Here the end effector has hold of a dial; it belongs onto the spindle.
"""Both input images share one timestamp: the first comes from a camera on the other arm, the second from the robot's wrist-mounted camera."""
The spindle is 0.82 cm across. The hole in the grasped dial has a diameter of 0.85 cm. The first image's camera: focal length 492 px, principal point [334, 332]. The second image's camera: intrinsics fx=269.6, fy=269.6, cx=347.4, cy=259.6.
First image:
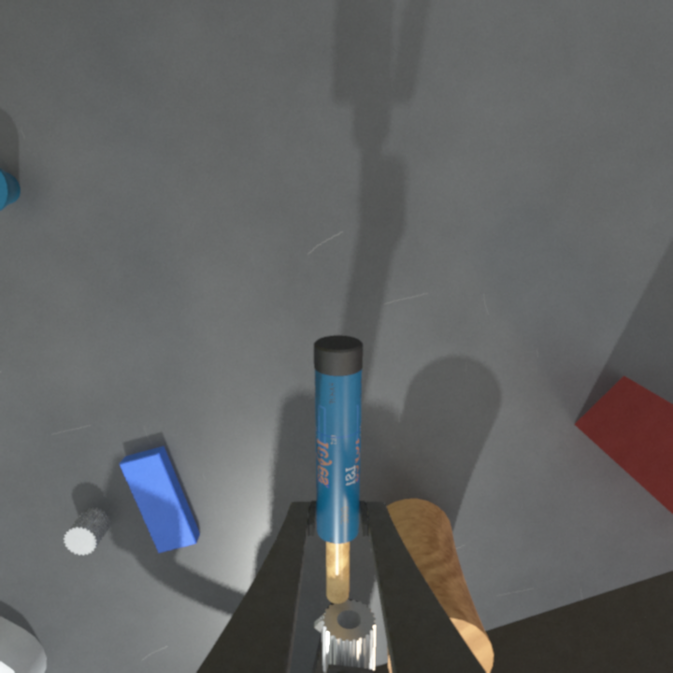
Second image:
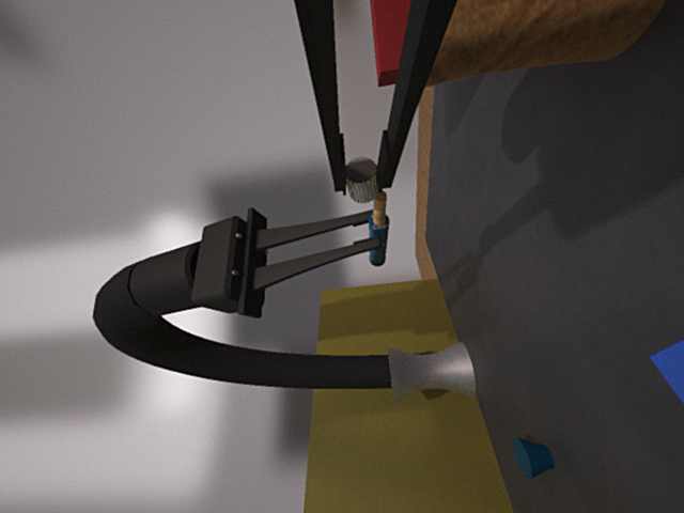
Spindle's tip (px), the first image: [337, 594]
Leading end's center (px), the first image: [349, 619]
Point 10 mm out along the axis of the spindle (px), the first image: [337, 615]
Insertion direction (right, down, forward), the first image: [0.00, -0.95, -0.31]
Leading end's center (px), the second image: [364, 191]
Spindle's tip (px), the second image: [380, 195]
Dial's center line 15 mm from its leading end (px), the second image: [361, 174]
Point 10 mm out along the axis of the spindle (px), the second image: [380, 185]
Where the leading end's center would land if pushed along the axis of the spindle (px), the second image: [364, 192]
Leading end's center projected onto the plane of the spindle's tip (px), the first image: [349, 616]

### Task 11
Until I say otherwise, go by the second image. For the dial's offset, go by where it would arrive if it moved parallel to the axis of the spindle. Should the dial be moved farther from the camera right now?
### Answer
No

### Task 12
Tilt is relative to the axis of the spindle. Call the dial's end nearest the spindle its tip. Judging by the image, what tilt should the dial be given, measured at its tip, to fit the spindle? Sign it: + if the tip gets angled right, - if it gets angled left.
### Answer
-5°

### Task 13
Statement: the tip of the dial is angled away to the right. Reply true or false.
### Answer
true
